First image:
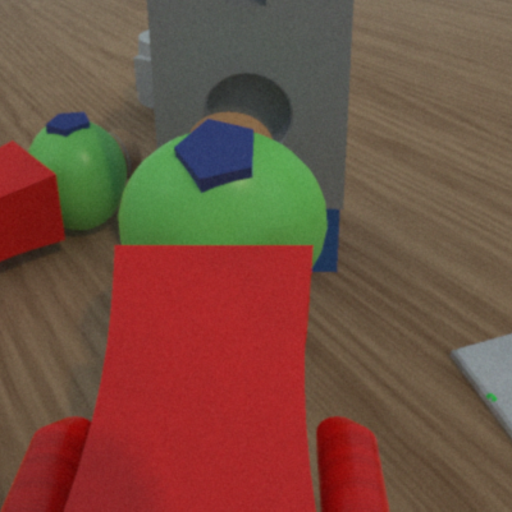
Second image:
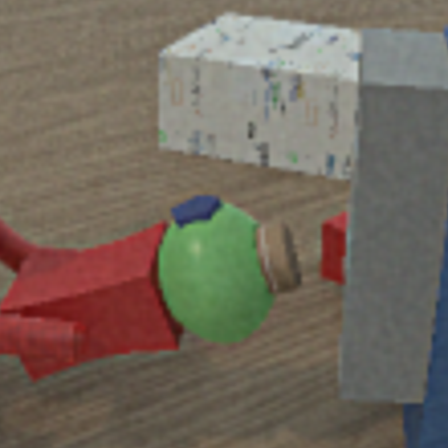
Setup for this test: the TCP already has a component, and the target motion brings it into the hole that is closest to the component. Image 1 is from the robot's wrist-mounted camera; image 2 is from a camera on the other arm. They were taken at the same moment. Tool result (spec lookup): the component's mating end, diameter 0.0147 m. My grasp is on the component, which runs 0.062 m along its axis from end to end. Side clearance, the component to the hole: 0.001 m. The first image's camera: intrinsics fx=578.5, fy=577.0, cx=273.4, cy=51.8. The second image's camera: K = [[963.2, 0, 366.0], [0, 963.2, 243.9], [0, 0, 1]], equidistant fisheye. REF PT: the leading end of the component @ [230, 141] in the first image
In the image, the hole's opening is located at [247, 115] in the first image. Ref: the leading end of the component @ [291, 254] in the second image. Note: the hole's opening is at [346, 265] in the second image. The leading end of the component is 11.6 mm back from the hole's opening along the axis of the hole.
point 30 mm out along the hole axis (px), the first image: [233, 206]
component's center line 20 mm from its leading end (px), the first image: [222, 242]
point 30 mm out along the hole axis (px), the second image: [203, 256]
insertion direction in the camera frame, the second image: [1.00, 0.06, 0.04]
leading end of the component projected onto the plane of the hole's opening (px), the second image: [346, 258]
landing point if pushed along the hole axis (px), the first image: [236, 113]

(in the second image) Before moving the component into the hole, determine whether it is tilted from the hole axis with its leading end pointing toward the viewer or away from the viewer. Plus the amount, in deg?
toward, 8°

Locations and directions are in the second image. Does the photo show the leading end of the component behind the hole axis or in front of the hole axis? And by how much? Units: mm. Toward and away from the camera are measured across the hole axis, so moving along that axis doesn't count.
behind, 1.6 mm

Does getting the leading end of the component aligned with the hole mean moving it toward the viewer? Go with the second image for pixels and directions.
yes

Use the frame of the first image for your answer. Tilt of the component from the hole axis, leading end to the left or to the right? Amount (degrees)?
left, 4°

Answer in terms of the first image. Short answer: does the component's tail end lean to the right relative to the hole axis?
yes
